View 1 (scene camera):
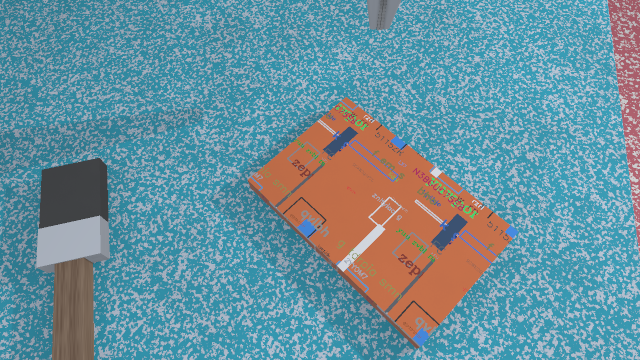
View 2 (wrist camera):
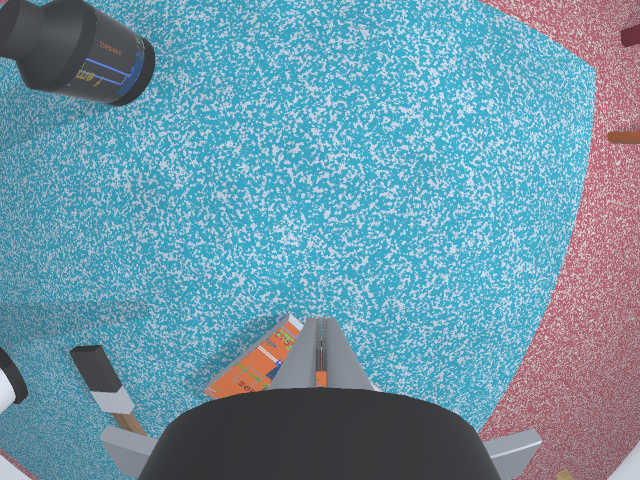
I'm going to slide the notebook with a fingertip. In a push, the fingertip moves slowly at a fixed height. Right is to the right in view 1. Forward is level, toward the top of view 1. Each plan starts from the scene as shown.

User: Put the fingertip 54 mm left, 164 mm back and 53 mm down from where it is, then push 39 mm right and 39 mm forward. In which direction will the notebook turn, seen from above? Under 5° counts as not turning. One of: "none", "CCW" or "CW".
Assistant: none

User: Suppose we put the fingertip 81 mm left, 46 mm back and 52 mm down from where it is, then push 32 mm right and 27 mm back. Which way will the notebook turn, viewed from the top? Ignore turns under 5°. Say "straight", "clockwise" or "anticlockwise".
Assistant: straight

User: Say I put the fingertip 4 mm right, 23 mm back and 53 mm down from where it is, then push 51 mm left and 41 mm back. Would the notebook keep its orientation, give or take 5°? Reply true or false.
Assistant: false

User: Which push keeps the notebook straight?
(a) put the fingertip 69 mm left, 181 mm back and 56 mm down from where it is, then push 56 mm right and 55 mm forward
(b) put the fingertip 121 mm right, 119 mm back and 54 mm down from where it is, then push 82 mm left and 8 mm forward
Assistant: (a)

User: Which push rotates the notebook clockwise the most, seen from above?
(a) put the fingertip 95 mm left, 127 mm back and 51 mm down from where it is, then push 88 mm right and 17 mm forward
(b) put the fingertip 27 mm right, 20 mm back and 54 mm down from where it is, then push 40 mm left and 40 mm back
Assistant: (a)

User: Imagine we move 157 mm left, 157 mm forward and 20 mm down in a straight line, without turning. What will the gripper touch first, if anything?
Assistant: The bottle

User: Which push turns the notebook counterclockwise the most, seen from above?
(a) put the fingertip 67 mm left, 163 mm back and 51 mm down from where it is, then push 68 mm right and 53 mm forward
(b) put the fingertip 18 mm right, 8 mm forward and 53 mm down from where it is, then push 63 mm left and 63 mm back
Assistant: (b)

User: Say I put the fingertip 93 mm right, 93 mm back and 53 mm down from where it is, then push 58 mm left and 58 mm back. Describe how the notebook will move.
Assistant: It slides, and turns clockwise by about 30° (seen from above).

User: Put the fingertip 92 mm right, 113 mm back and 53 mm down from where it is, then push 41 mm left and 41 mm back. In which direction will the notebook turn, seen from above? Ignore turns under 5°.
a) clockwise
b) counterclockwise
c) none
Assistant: a

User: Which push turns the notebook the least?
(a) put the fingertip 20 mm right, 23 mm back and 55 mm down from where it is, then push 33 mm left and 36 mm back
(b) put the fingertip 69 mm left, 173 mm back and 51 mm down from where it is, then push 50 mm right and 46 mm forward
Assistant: (b)
